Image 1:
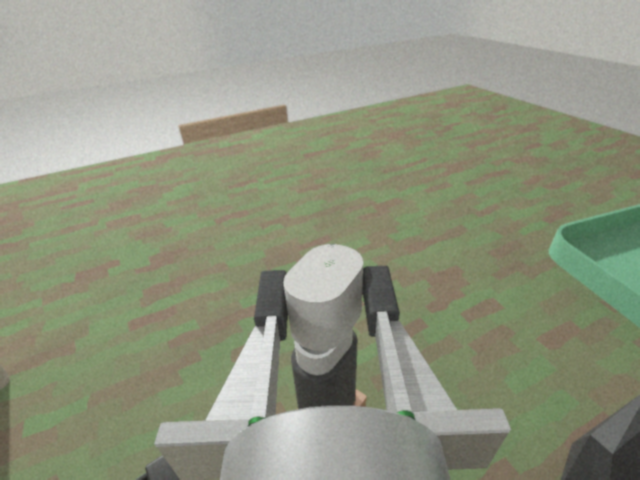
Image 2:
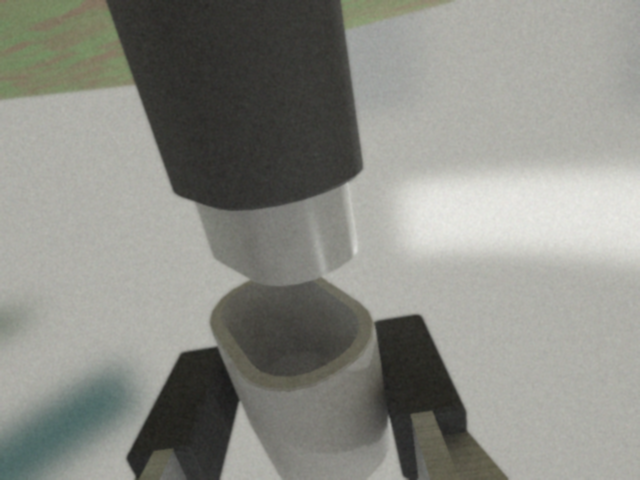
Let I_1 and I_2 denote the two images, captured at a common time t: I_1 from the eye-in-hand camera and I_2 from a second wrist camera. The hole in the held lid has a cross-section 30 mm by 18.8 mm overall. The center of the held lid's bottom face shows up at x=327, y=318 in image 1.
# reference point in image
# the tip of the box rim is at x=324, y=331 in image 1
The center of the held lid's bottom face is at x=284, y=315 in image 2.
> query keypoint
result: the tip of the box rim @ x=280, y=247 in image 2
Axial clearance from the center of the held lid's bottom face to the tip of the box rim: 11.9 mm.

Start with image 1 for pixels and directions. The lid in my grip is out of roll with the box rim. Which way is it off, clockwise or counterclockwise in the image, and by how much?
Counterclockwise, by 7°.
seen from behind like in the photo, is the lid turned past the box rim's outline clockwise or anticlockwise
anticlockwise
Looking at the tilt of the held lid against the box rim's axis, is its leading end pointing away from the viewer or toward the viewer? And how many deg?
Toward, 3°
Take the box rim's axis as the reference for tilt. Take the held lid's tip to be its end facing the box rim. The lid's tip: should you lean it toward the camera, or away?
away
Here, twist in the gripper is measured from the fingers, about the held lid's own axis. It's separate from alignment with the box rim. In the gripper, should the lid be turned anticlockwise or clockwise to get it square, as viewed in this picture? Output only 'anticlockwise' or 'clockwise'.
anticlockwise
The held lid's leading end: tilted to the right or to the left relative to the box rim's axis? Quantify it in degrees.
Right, 1°
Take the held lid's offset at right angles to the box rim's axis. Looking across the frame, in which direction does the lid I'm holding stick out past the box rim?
To the right.
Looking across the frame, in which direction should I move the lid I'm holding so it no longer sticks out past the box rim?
To the left.
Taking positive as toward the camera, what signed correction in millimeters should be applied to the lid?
-2.9 mm
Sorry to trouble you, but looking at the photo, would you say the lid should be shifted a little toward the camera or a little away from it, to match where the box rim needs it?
away
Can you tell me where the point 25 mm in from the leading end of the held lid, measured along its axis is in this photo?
x=324, y=271
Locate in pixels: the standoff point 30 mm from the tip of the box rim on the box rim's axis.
x=321, y=282
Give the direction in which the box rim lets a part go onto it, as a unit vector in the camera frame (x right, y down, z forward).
[0.04, 0.79, 0.61]
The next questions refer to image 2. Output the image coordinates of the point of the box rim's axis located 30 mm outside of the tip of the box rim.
x=313, y=379
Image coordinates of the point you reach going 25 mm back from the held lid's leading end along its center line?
x=313, y=411
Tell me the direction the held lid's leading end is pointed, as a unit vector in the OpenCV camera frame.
[-0.19, -0.88, -0.44]
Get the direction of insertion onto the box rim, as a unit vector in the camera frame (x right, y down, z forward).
[-0.18, -0.90, -0.39]
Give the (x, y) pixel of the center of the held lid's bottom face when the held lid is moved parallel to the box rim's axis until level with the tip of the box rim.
x=269, y=255
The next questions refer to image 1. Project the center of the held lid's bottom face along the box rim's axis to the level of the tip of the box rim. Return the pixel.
x=327, y=336
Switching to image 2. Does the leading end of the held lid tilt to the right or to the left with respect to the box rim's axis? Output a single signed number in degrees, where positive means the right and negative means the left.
-1
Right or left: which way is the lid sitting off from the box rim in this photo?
left
